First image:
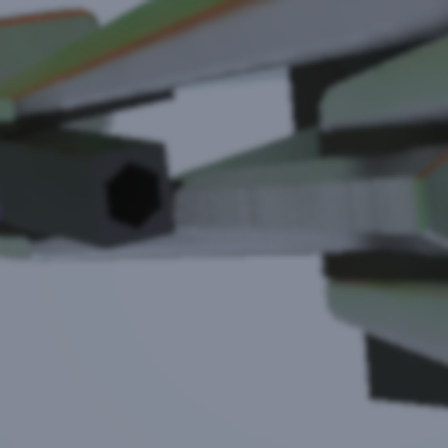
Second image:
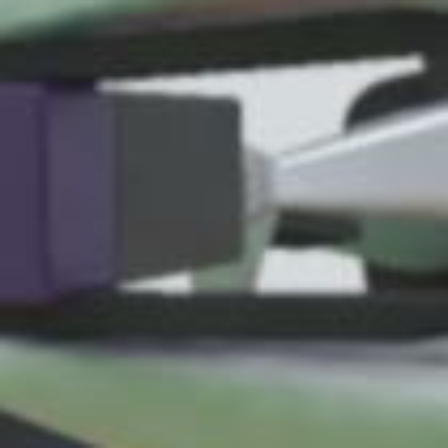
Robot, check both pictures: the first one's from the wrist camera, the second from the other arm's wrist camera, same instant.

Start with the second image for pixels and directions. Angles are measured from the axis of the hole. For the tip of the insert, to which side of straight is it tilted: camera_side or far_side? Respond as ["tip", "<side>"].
["tip", "camera_side"]

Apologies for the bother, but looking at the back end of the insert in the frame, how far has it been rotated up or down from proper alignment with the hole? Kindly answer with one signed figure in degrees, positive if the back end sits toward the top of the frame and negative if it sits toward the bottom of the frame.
-9°

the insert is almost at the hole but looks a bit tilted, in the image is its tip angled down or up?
its tip is angled up.
